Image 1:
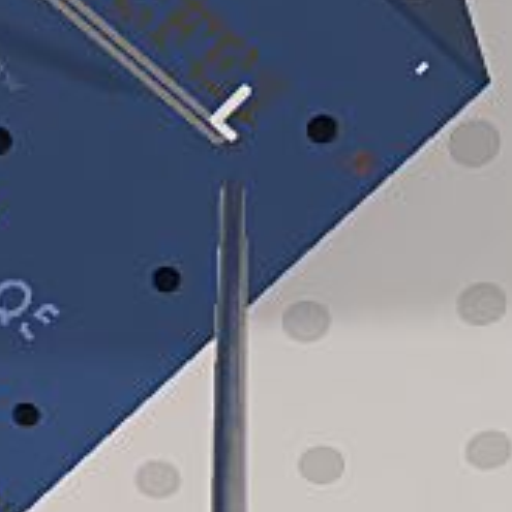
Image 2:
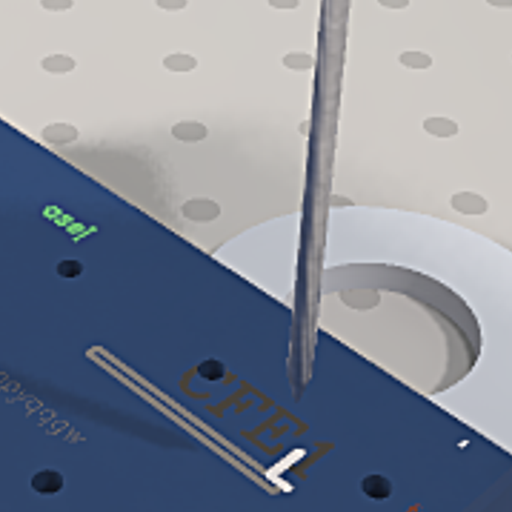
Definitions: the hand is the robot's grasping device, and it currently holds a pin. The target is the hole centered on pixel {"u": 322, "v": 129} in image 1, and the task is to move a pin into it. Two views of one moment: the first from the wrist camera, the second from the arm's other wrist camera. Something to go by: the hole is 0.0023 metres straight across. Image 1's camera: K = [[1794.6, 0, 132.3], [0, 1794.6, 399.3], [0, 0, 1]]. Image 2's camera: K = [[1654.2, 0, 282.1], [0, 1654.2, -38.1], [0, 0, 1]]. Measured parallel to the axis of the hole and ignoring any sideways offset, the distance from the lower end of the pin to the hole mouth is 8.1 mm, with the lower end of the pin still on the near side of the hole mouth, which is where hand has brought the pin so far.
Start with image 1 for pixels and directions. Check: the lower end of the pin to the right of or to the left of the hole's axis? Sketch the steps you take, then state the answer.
Tip at (232, 178), hole at (322, 129)
Gap along the axis ≈ 8.1 mm
Pushed straight in, it lands at (233, 131)
Its miss has a component of 89.1 px left
Scale that way ≈ 13.65 px/mm
Offset = 89.1 / 13.65 = 6.5 mm
Final answer: left

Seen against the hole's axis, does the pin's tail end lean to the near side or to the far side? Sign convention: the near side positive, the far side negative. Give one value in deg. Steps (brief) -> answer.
Tip at (232, 178)
30 mm back along its center line: (229, 406)
If it were straight, that would be at (229, 406)
The difference has a component of 0.0 px to the far side
At about 15.21 px/mm, that's 0.0 / 15.21 = 0.0 mm
Its tail end leans asin(0.0 / 30) = 0° that way
Final answer: 0
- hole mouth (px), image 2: (376, 486)
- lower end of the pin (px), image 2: (296, 401)
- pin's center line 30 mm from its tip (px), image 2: (331, 43)
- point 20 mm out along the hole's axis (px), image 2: (405, 274)
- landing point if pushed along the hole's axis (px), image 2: (288, 484)
